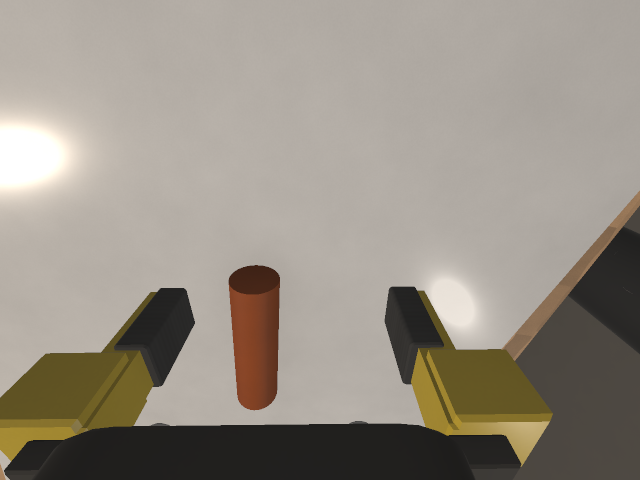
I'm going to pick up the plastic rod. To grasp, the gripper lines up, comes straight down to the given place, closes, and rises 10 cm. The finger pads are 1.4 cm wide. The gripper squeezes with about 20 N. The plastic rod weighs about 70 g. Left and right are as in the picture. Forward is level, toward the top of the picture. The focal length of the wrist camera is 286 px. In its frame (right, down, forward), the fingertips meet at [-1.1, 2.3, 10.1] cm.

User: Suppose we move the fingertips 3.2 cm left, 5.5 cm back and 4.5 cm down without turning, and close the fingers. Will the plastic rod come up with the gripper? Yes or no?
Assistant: No
